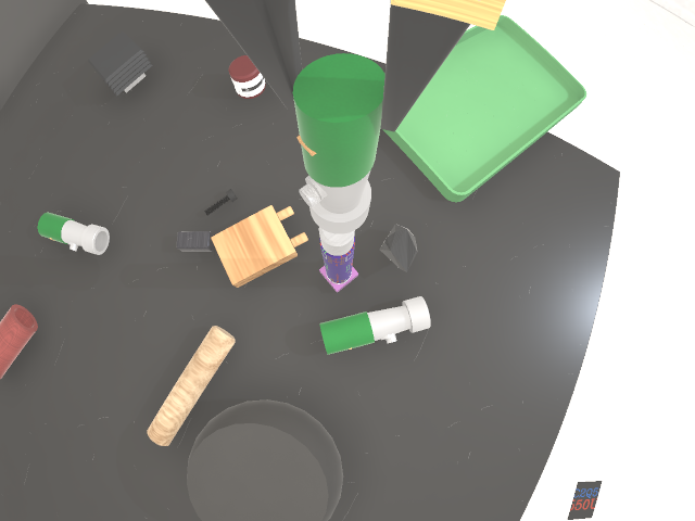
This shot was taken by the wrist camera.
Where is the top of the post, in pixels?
[336, 228]

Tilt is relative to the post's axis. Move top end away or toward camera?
toward

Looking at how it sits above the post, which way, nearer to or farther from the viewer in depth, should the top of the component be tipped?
Toward the viewer

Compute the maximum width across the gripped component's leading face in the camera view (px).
59 px

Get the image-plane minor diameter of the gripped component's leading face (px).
54 px

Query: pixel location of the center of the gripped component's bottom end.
[339, 206]

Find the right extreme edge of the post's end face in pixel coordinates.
[351, 227]

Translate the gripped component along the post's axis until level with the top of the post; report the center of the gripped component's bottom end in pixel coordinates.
[339, 224]

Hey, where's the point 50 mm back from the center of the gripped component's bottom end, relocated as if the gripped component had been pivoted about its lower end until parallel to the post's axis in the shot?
[338, 155]

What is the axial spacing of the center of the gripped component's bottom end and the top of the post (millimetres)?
27.3 mm
